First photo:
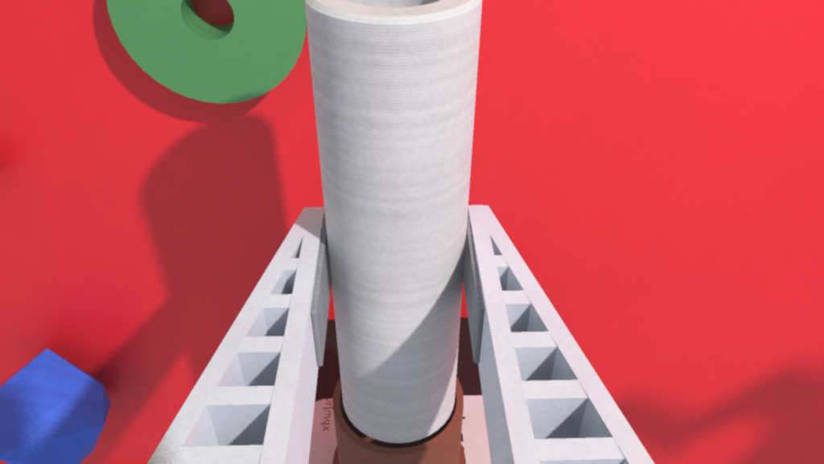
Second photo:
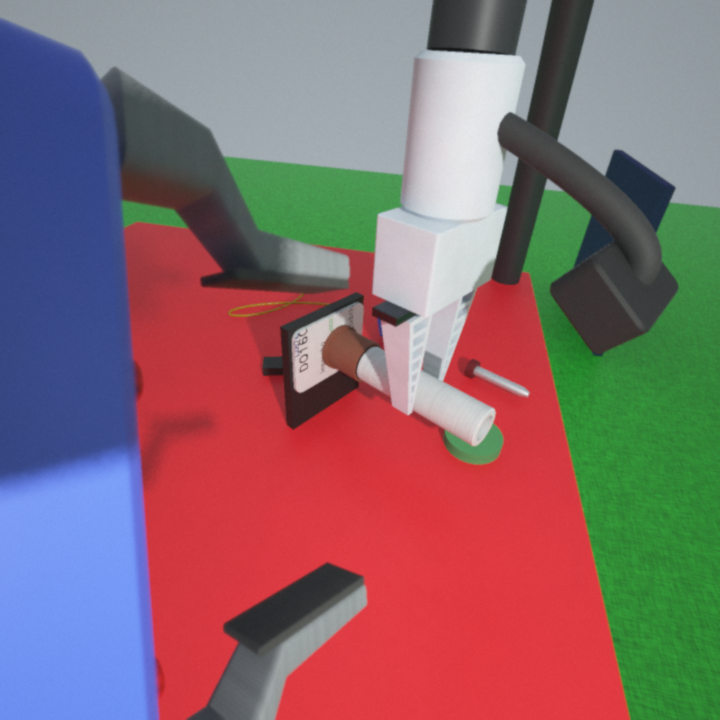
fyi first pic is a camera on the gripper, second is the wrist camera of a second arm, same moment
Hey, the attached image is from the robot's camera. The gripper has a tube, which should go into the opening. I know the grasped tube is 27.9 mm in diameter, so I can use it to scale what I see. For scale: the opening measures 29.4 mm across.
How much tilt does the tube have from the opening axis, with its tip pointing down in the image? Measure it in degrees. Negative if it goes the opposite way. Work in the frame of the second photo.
0
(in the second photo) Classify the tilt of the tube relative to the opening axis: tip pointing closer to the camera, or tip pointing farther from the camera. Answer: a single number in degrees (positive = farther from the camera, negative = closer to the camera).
0
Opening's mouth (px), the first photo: (398, 397)
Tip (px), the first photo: (398, 394)
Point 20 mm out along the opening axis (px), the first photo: (397, 342)
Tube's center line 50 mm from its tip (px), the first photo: (396, 236)
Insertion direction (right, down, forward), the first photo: [0.00, 0.79, 0.61]
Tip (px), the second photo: (369, 363)
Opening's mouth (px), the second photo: (368, 362)
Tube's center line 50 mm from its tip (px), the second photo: (422, 393)
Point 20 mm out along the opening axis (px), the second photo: (388, 374)
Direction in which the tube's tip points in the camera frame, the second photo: [-0.74, -0.42, 0.53]
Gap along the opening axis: 1.2 mm
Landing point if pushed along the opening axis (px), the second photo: (368, 362)
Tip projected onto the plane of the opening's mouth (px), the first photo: (398, 397)
